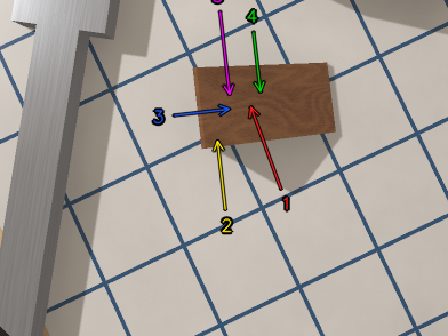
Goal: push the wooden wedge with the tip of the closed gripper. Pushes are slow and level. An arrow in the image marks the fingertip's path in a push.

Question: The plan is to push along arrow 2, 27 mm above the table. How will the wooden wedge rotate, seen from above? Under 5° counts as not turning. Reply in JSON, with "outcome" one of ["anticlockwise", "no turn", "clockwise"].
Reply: {"outcome": "clockwise"}
